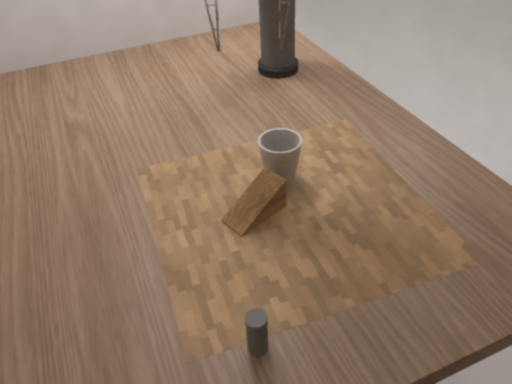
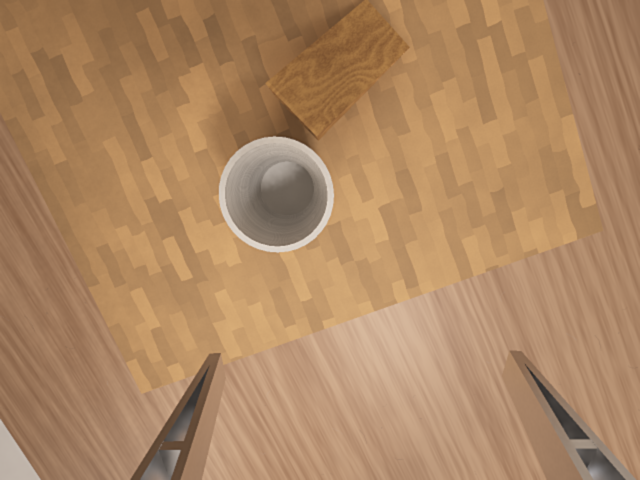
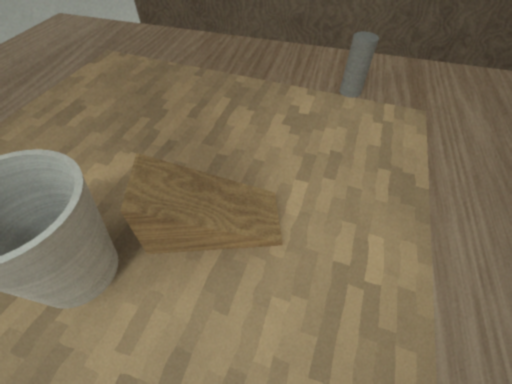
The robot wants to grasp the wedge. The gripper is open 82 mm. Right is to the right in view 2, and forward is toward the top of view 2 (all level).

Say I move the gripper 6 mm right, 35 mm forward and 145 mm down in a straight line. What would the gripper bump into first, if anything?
Nothing
